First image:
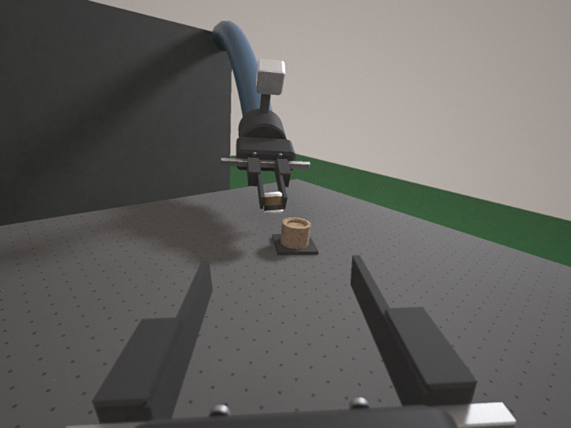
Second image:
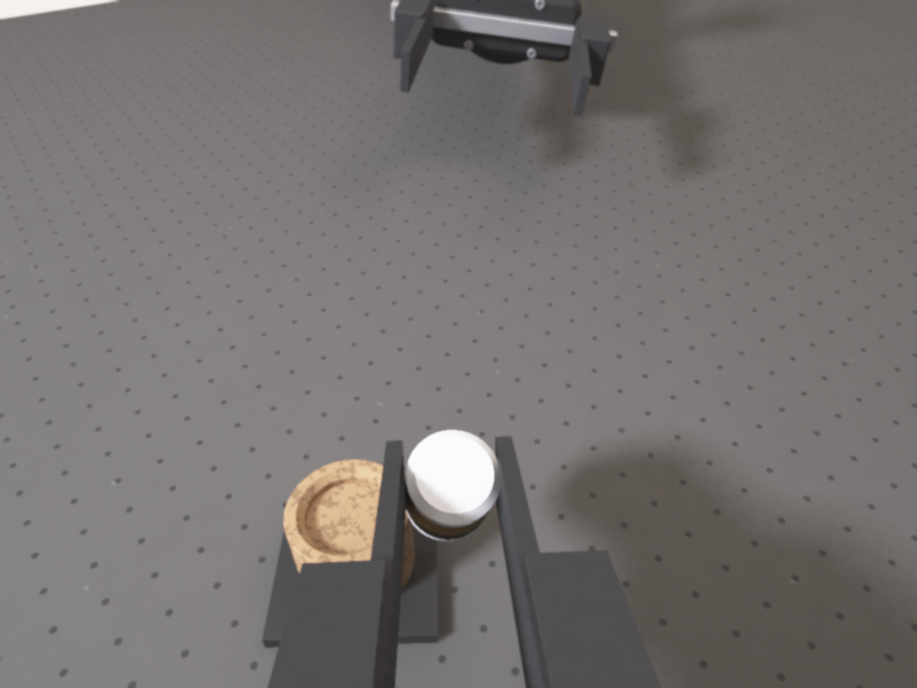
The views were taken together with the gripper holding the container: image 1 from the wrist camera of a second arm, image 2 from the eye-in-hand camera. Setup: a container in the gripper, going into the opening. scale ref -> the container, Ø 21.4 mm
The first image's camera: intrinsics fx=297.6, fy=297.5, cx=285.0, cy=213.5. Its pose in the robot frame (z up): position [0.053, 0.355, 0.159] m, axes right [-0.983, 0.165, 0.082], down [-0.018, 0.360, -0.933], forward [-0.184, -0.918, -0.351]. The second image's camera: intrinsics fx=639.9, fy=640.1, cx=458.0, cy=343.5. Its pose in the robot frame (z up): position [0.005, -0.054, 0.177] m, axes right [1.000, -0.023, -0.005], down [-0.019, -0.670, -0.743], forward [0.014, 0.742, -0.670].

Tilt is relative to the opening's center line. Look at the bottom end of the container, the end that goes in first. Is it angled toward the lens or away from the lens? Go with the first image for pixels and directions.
toward
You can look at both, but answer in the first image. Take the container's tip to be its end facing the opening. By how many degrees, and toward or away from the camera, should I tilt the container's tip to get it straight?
19.8 degrees, away from the camera.
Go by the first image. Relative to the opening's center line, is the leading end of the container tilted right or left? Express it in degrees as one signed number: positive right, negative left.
9.2
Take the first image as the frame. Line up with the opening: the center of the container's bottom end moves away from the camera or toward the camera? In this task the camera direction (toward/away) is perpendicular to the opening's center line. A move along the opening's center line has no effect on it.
Away
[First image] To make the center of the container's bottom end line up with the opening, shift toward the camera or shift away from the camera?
Away
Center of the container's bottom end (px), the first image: (273, 213)
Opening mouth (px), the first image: (296, 222)
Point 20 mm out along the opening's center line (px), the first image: (298, 206)
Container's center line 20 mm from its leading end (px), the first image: (272, 196)
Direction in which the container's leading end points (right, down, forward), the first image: [0.07, 1.00, 0.01]
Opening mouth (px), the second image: (347, 509)
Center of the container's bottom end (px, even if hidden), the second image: (446, 499)
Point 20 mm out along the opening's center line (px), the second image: (337, 462)
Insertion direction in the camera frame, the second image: [0.00, 0.74, 0.67]
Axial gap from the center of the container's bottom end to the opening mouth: 9 mm
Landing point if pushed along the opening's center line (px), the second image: (447, 519)
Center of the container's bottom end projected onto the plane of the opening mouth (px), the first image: (273, 221)
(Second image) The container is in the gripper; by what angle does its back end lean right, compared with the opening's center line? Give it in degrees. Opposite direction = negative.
2.0
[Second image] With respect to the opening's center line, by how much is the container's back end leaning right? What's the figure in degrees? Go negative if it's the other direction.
2.0
